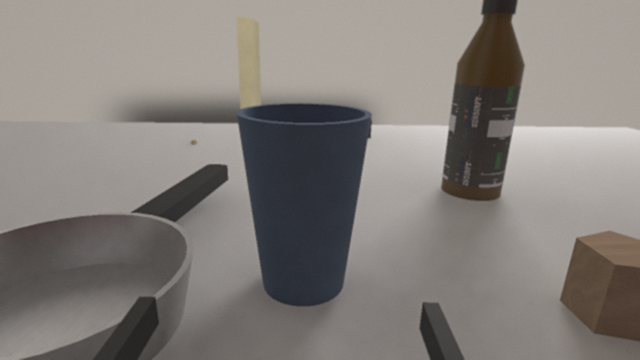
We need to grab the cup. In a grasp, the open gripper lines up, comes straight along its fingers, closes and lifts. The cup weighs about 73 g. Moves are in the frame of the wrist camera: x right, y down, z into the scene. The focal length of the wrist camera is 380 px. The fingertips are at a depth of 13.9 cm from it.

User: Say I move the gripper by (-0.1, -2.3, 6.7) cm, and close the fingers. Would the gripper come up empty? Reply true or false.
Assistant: true

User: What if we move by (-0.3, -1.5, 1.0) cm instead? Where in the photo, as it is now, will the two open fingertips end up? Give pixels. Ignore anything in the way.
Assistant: (160, 259) and (404, 264)

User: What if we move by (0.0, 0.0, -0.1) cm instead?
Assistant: (157, 308) and (420, 314)

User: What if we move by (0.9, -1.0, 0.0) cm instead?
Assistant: (182, 281) and (443, 286)

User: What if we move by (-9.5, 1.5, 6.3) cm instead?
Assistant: (29, 296) and (208, 299)

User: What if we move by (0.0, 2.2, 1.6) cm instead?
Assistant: (175, 347) and (409, 352)

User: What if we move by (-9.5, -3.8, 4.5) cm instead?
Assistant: (1, 197) and (198, 201)

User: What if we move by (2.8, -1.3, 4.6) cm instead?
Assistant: (257, 249) and (453, 253)
